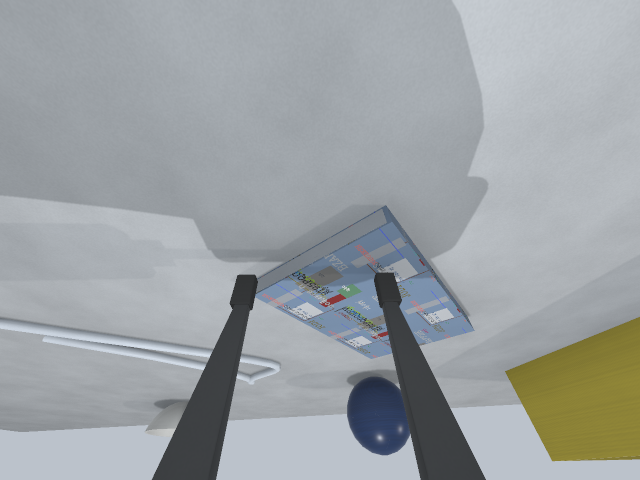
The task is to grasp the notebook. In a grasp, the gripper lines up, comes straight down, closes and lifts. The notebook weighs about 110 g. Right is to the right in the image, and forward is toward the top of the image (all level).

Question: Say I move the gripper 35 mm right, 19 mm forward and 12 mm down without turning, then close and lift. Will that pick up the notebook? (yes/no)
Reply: no
